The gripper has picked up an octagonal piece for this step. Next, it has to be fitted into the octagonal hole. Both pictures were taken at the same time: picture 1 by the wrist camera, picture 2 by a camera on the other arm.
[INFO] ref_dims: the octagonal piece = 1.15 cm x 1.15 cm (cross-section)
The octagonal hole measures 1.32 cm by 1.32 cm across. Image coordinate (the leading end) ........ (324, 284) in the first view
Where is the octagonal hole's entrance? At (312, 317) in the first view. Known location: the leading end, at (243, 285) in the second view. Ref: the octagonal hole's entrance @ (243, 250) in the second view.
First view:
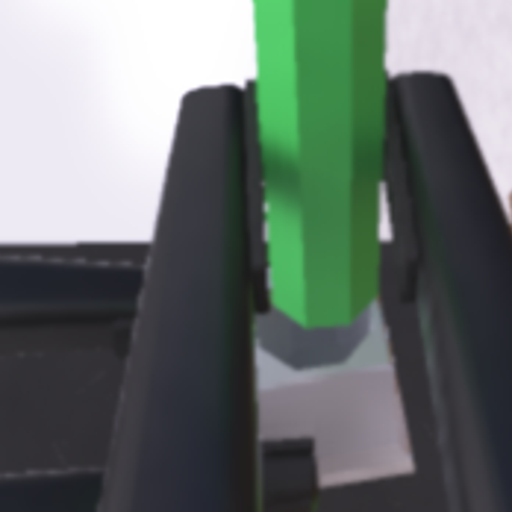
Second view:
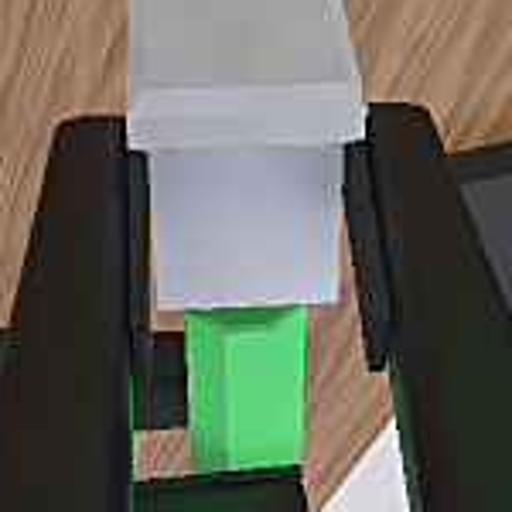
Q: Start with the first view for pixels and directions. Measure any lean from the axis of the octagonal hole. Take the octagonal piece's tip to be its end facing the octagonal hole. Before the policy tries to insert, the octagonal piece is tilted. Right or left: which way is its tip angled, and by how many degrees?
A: Left, 3 degrees

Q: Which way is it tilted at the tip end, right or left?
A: left

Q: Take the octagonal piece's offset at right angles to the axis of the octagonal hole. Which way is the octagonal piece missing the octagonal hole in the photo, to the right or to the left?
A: It's missing it to the right.

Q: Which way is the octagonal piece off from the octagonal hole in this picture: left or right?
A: right

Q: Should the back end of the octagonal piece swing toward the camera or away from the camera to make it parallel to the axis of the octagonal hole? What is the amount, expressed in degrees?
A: 0°

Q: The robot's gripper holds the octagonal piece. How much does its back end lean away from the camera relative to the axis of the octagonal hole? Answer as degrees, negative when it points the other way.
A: 0
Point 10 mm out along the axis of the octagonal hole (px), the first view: (305, 265)
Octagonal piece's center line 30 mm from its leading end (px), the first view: (320, 96)
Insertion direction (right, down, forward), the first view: [0.05, 0.70, 0.71]
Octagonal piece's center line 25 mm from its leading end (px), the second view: (245, 447)
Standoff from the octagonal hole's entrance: 6.0 mm
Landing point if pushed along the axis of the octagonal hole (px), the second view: (242, 238)
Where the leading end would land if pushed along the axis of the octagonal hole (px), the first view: (327, 314)
